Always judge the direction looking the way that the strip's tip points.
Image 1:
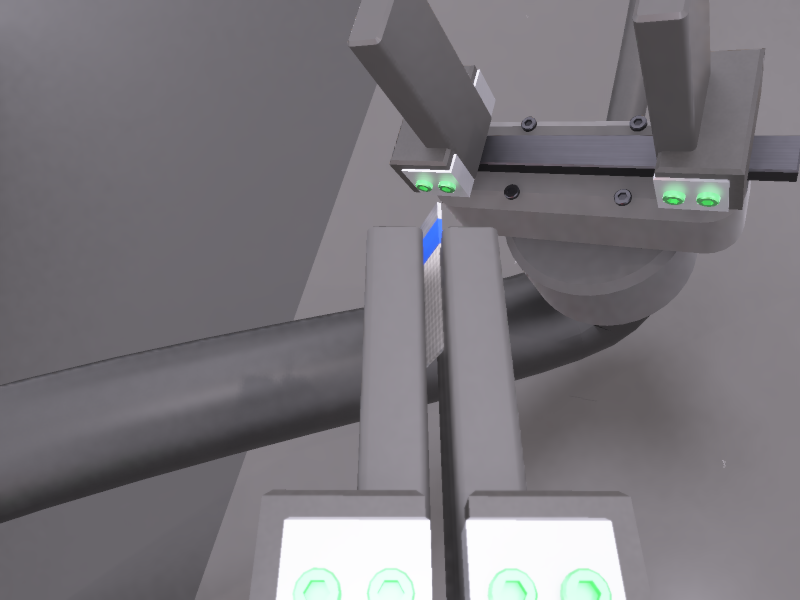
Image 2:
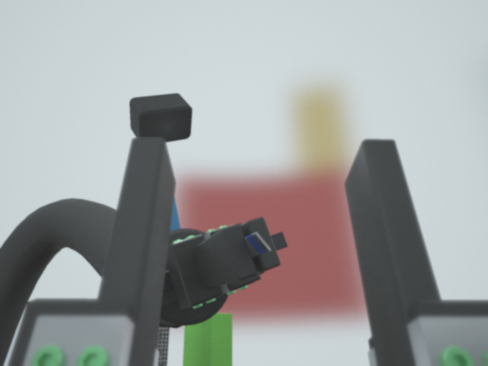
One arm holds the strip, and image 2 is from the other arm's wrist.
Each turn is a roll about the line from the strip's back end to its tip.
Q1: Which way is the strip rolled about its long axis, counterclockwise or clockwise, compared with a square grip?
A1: Clockwise
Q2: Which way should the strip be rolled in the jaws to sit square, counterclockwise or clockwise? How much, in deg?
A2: 22° counterclockwise
